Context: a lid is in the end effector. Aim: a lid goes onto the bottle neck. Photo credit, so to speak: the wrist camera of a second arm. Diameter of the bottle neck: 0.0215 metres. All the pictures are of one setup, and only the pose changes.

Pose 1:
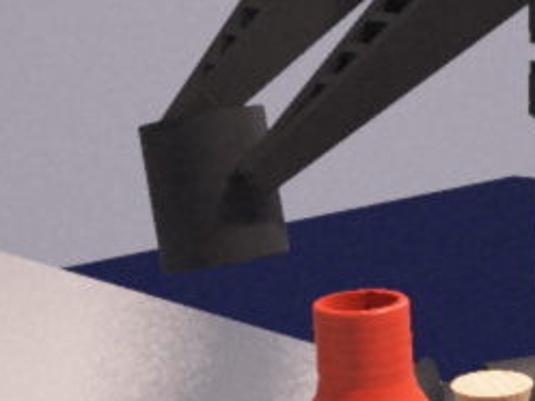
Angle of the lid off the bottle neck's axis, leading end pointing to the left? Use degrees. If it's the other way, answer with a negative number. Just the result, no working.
-5.9
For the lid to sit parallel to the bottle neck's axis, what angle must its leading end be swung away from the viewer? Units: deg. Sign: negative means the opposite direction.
8.5
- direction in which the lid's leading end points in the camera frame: [0.18, 0.98, -0.08]

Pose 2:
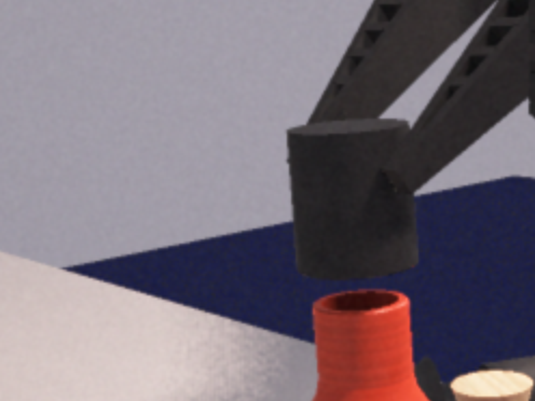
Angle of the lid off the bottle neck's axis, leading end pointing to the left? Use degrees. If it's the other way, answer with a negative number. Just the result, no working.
0.0
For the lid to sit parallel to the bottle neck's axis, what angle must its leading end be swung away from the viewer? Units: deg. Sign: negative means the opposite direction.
0.0
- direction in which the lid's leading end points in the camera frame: [0.07, 1.00, 0.06]

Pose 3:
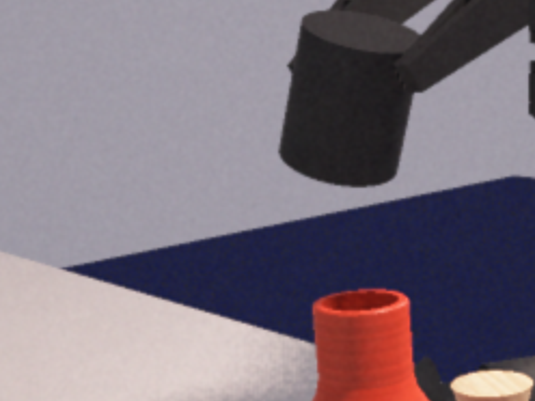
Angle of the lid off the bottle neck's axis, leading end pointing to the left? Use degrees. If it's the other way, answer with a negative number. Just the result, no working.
13.9
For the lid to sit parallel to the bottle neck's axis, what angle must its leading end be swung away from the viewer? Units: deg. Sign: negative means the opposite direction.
-16.1
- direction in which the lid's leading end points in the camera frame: [-0.18, 0.93, 0.32]

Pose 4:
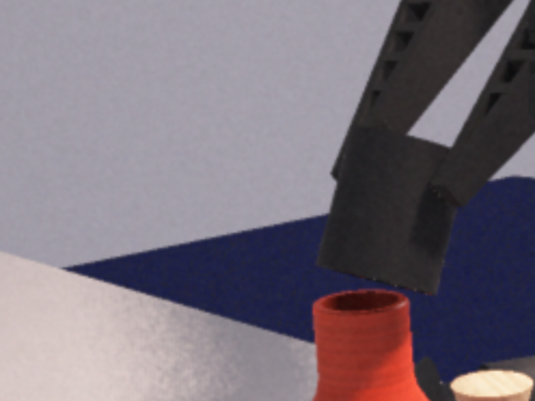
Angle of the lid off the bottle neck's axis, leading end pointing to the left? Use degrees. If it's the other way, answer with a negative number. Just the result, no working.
18.3
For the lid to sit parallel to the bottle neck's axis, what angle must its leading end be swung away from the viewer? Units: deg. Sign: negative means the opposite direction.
13.7
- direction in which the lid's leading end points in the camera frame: [-0.25, 0.95, -0.17]

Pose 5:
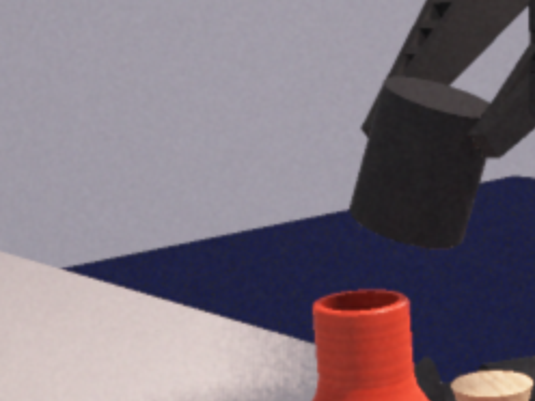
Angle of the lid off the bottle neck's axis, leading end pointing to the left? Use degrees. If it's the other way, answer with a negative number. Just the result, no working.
18.6
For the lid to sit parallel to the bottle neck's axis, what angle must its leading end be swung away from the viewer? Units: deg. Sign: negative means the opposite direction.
-9.3
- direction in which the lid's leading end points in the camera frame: [-0.25, 0.94, 0.21]

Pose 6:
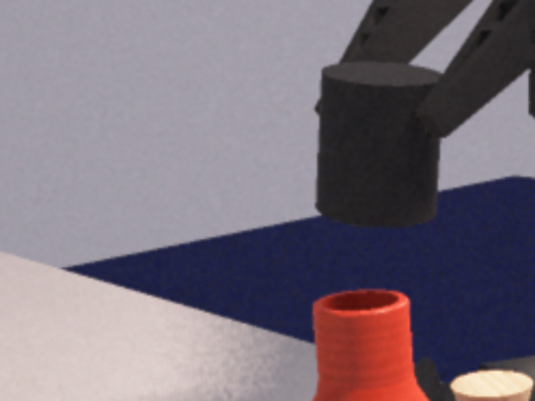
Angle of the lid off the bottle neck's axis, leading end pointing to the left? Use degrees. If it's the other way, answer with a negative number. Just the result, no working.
6.7
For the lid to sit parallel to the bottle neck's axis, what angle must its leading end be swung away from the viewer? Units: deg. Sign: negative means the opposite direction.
-7.1
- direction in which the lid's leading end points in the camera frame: [-0.05, 0.98, 0.18]

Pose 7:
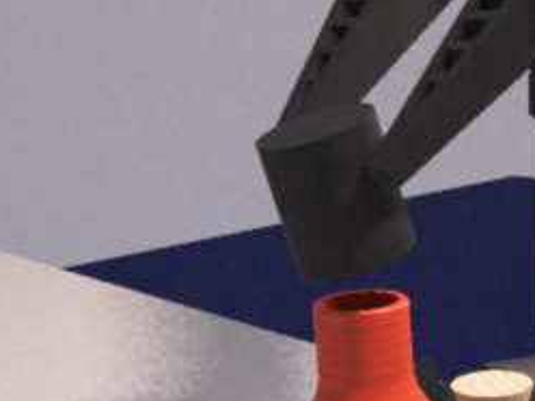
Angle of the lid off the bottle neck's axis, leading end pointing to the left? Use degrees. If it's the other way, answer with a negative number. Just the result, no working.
-13.2
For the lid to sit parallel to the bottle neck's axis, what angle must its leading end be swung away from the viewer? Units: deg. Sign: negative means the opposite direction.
-8.0
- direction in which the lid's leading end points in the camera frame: [0.30, 0.94, 0.19]

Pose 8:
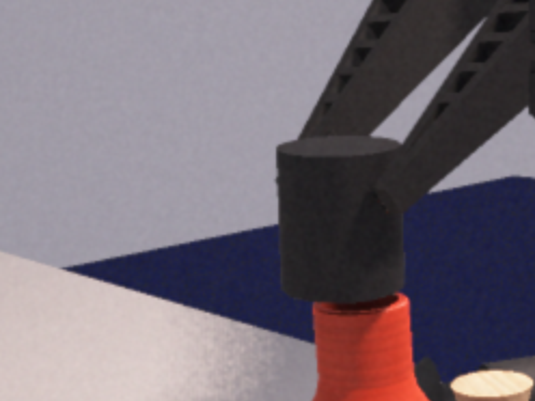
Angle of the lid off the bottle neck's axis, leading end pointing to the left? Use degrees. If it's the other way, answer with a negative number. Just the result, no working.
2.3
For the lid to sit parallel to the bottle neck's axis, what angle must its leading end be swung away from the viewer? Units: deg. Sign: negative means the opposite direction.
-2.6
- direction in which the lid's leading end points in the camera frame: [0.03, 0.99, 0.10]
